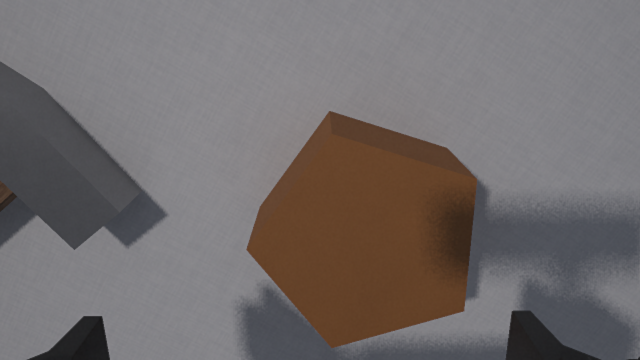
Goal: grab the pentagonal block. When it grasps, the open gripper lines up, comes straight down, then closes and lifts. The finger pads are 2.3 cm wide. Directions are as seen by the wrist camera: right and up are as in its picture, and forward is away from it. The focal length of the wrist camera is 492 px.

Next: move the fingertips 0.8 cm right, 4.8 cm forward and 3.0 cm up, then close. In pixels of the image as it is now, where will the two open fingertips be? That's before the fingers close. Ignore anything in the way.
[185, 226] and [480, 222]

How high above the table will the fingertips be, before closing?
3.0 cm

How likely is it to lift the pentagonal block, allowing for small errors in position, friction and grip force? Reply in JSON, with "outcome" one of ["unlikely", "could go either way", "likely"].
{"outcome": "likely"}

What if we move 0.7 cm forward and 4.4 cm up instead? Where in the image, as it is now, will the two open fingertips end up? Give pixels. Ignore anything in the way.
[118, 191] and [498, 185]

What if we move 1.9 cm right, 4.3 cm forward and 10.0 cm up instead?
[210, 34] and [513, 30]
